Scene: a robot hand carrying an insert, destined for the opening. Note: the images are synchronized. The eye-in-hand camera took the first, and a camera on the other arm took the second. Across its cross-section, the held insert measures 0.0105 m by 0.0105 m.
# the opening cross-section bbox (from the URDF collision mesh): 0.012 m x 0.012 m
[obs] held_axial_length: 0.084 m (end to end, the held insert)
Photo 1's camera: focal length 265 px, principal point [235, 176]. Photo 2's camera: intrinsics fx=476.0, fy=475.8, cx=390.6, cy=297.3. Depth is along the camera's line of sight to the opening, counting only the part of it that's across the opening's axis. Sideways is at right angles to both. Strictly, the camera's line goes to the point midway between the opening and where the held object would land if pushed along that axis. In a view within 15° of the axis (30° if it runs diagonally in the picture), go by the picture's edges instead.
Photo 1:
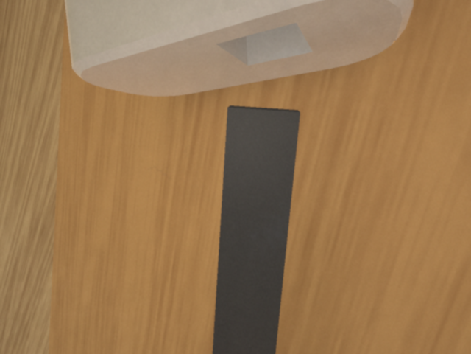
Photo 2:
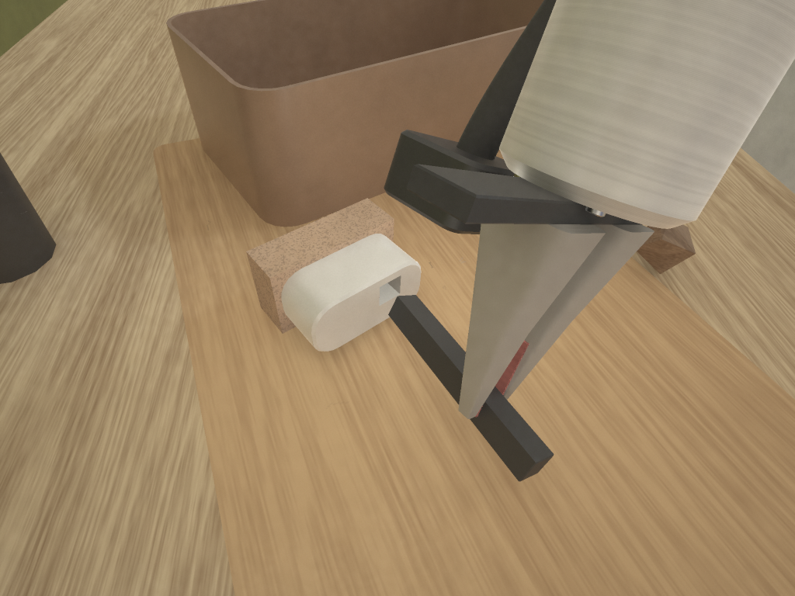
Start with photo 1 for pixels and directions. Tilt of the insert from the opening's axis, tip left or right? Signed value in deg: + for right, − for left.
7.4
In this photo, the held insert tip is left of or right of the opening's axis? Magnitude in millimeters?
left, 1 mm
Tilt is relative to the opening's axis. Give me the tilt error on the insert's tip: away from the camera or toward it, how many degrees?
Toward the camera, 2.7°
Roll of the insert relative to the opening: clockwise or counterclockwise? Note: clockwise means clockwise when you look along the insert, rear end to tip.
clockwise
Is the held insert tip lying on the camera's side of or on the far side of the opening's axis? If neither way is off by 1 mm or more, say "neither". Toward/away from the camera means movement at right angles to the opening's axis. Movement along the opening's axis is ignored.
neither
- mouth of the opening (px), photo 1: [267, 48]
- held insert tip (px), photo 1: [261, 110]
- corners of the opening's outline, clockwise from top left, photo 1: [215, 44], [296, 22], [312, 51], [247, 65]
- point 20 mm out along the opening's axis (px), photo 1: [272, 173]
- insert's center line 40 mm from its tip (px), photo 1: [243, 331]
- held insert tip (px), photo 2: [401, 304]
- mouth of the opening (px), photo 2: [390, 290]
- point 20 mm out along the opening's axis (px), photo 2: [419, 317]
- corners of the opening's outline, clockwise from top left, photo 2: [379, 287], [400, 275], [399, 294], [379, 305]
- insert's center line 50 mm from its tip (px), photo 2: [472, 390]
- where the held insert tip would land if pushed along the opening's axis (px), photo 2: [387, 291]
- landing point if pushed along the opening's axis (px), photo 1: [258, 49]
